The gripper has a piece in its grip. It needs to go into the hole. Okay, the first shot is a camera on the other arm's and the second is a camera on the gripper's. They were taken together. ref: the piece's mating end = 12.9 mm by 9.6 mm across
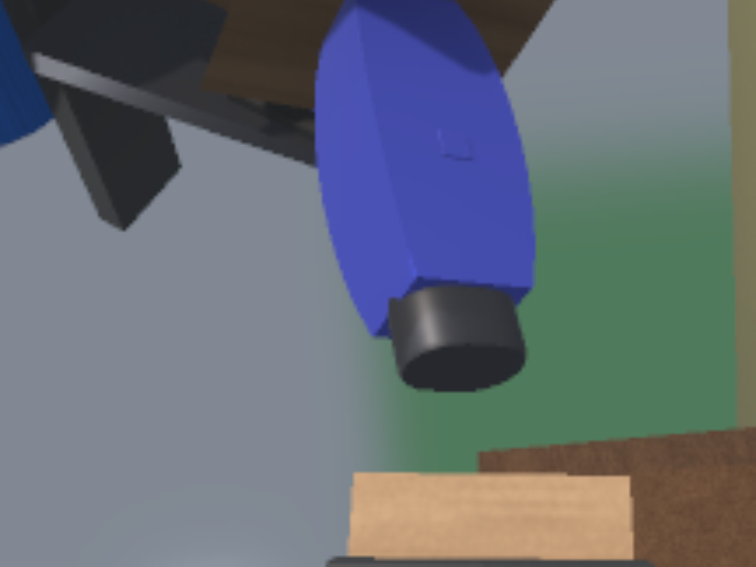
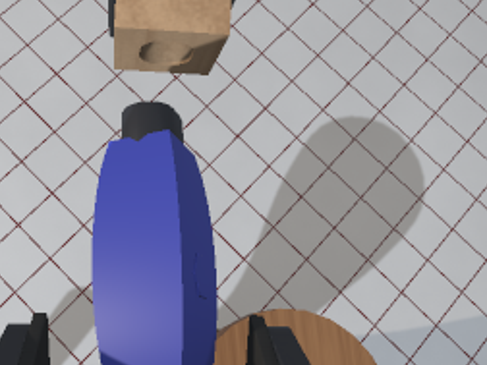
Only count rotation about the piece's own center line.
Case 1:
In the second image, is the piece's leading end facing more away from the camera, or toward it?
Away

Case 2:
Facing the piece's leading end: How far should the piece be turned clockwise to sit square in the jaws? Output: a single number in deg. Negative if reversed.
-24

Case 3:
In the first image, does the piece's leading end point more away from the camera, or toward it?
Toward
